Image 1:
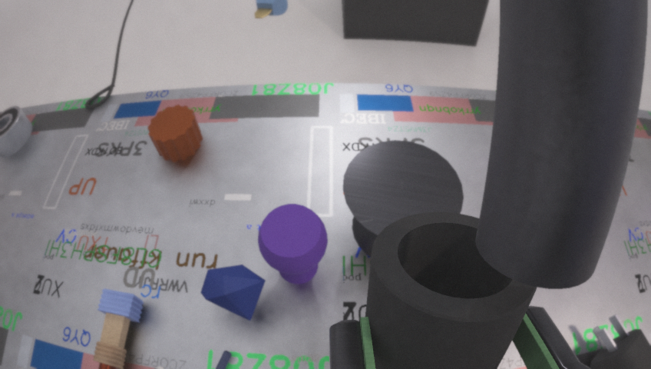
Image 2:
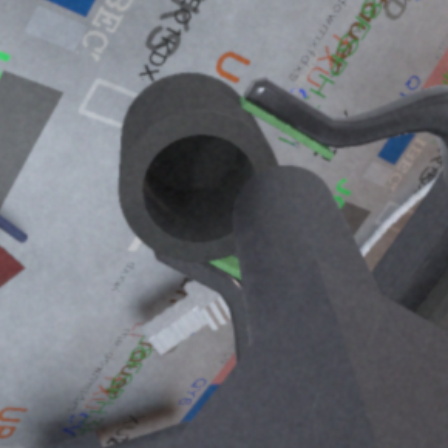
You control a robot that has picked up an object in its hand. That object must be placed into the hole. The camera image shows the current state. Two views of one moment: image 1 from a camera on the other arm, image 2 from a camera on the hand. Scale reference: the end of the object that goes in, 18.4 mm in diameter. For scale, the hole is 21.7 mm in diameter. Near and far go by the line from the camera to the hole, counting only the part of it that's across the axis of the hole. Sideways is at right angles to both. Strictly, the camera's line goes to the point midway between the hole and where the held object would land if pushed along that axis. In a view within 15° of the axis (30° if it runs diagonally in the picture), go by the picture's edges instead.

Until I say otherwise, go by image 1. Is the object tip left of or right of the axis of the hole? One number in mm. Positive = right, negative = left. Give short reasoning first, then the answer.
Tip at (536, 248), hole at (457, 255)
Gap along the axis ≈ 10.4 mm
Pushed straight in, it lands at (515, 301)
Its miss has a component of 69.7 px right
Scale that way ≈ 5.81 px/mm
Offset = 69.7 / 5.81 = 12.0 mm
Final answer: 12.0

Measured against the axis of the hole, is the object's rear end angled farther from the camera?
Yes

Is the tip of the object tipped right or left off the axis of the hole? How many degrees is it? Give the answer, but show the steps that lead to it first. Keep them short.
Tip at (536, 248)
30 mm back along its center line: (573, 24)
If it were straight, that would be at (587, 26)
The difference has a component of 13.3 px left
At about 8.14 px/mm, that's 13.3 / 8.14 = 1.6 mm
Its rear end leans asin(1.6 / 30) = 3° that way, so its tip points right
Final answer: 3° right

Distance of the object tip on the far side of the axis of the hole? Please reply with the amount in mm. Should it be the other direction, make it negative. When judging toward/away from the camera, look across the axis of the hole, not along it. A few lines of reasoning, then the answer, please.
Image 1: tip at (536, 248), hole at (457, 255)
Image 2: tip at (284, 214), hole at (200, 190)
Let g be the gap along the axis, d the offset away from image 1's camera, and s the offset to the right in image 1
s ≈ 12.0 mm
In image 1 it looks 3.5 mm out along the axis: 0.81 g + 0.58 d - 0.07 s = 3.5
In image 2 it looks 7.6 mm out along the axis: 0.38 g - 0.9 d - 0.23 s = 7.6
Solving: g = 10.4 mm, d = -7.1 mm
Final answer: -7.1
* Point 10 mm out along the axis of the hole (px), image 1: (468, 206)
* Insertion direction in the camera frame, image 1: [0.00, 0.89, 0.45]
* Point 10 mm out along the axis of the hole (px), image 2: (205, 211)
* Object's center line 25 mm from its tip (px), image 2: (305, 282)
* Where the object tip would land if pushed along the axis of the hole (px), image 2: (273, 192)
